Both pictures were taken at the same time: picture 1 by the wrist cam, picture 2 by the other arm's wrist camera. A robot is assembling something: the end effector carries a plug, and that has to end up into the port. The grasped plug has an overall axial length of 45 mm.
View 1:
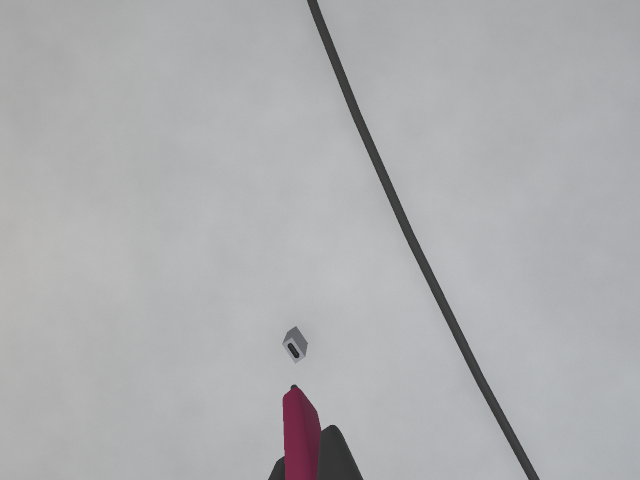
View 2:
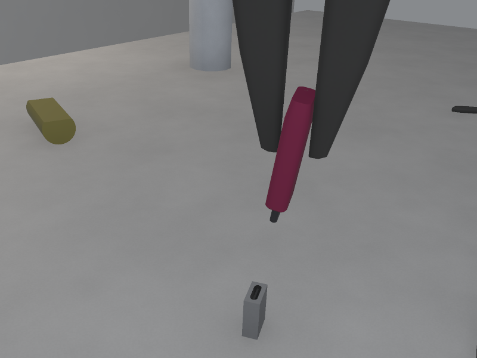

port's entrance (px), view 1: (293, 350)
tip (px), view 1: (298, 393)
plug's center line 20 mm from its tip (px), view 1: (304, 434)
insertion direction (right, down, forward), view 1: [0.03, 0.00, 1.00]
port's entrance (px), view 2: (255, 292)
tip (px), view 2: (275, 215)
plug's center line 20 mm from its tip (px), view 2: (287, 166)
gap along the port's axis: 37 mm
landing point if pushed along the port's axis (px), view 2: (268, 301)
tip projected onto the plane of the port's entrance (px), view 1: (306, 350)

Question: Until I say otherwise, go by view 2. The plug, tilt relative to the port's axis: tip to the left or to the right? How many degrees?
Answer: 7° left

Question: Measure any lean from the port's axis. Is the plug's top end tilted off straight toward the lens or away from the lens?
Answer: Toward the lens, 9 degrees.

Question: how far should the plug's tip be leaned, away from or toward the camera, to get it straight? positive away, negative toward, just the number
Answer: -9°

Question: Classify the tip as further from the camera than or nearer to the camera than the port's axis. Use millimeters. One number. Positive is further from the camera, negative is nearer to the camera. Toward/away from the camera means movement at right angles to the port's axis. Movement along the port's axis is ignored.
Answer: -5
